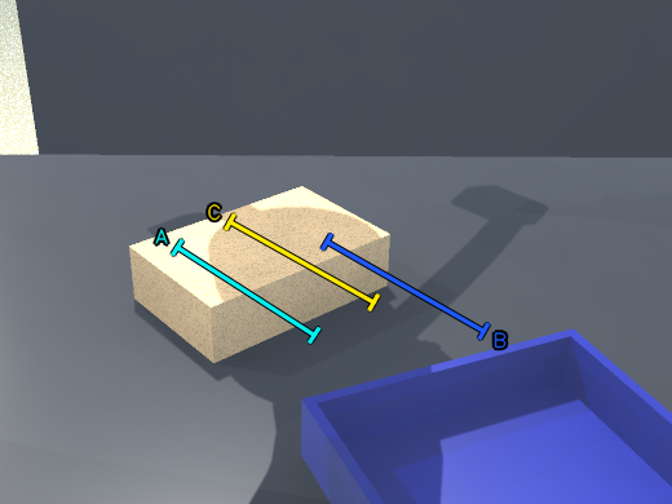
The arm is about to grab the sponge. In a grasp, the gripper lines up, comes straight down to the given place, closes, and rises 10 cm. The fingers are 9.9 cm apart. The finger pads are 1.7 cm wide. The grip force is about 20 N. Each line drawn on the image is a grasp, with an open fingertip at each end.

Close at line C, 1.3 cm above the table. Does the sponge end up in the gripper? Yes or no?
Yes
